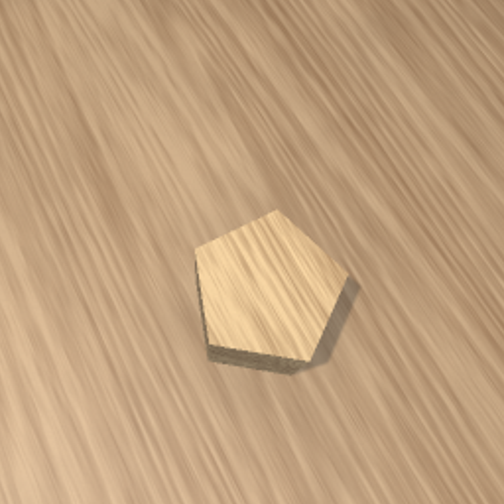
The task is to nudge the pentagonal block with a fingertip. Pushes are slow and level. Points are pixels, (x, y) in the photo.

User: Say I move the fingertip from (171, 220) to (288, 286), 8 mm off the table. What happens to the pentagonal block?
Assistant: It slides, and turns clockwise by about 50° (seen from above).
